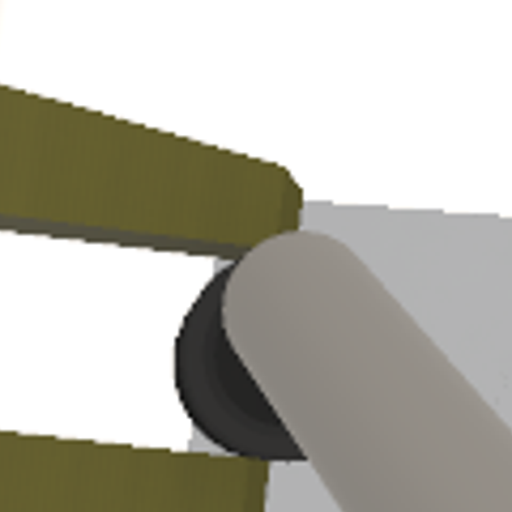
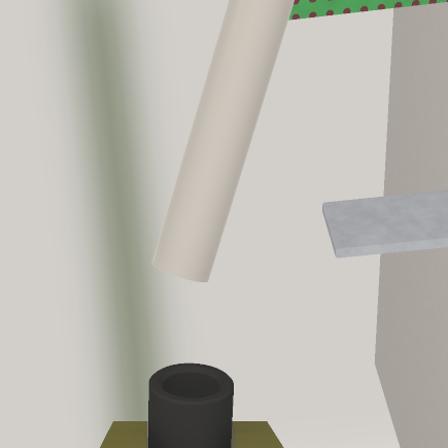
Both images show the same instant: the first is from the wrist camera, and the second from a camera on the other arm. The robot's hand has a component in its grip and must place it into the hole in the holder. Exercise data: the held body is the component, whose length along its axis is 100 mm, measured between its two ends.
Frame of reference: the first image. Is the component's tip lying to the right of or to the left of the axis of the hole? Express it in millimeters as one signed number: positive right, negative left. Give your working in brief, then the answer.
Tip at (298, 306), hole at (287, 353)
Gap along the axis ≈ 20.8 mm
Pushed straight in, it lands at (282, 318)
Its miss has a component of 5.8 px left
Scale that way ≈ 14.3 px/mm
Offset = 5.8 / 14.3 = 0.4 mm
Final answer: -0.4

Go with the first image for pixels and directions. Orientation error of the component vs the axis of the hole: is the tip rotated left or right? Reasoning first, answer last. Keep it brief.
Tip at (298, 306)
30 mm back along its center line: (399, 437)
If it were straight, that would be at (329, 283)
The difference has a component of 74.0 px right
At about 17.82 px/mm, that's 74.0 / 17.82 = 4.2 mm
Its rear end leans asin(4.2 / 30) = 8° that way, so its tip points left
Final answer: left

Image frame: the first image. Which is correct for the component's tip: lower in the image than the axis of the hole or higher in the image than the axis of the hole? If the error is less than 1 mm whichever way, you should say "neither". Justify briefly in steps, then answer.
Tip at (298, 306), hole at (287, 353)
Gap along the axis ≈ 20.8 mm
Pushed straight in, it lands at (282, 318)
Its miss has a component of 35.1 px toward the top of the picture
Scale that way ≈ 14.32 px/mm
Offset = 35.1 / 14.32 = 2.5 mm
Final answer: higher

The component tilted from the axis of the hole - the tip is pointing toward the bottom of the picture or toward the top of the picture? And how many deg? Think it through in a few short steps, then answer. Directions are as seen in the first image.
Tip at (298, 306)
30 mm back along its center line: (399, 437)
If it were straight, that would be at (329, 283)
The difference has a component of 152.7 px toward the bottom of the picture
At about 17.93 px/mm, that's 152.7 / 17.93 = 8.5 mm
Its rear end leans asin(8.5 / 30) = 16° that way, so its tip points toward the top of the picture
Final answer: 16° up

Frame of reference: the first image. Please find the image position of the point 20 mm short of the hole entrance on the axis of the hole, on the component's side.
(303, 344)

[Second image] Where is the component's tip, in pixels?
(180, 272)

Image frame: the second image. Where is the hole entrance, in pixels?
(191, 381)

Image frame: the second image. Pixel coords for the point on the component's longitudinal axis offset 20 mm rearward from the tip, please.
(214, 155)

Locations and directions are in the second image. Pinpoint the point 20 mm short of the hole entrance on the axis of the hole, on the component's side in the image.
(194, 275)

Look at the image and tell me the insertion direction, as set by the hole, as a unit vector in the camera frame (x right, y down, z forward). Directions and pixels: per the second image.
[-0.01, 0.93, 0.36]

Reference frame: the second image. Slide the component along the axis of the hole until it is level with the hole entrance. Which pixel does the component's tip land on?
(177, 383)
